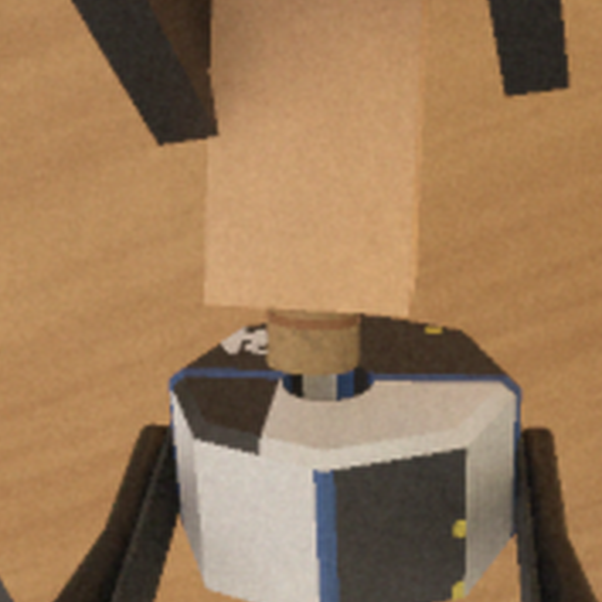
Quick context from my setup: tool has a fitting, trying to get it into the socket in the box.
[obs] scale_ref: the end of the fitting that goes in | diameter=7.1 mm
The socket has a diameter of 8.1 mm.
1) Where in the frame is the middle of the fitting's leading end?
(312, 363)
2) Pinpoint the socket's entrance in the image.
(327, 381)
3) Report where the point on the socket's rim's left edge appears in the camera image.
(281, 383)
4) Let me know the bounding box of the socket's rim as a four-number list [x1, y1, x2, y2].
[281, 362, 373, 401]
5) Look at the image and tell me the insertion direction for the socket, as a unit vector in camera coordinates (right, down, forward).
[0.00, 0.95, 0.32]
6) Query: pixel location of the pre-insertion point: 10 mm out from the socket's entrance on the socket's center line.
(324, 275)
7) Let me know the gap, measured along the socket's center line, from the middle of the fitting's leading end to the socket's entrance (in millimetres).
7 mm
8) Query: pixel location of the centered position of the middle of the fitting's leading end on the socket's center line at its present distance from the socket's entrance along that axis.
(325, 305)
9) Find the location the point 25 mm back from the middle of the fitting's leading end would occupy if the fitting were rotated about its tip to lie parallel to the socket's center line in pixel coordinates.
(303, 44)
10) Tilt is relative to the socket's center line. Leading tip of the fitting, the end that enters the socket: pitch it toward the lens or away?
Away
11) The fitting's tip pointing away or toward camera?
toward
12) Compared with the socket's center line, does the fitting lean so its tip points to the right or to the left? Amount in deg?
Left, 3°
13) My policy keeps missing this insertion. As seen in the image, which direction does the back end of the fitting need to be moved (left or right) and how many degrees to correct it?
Left, 3 degrees
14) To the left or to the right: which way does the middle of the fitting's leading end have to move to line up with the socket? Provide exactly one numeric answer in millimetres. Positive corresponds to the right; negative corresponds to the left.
1
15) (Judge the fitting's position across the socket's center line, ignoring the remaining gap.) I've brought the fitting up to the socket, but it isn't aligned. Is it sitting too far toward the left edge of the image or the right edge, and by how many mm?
The left edge, 1 mm
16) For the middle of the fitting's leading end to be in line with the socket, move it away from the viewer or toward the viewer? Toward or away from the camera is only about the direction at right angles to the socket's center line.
Away
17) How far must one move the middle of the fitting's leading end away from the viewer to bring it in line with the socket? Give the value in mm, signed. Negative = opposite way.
12
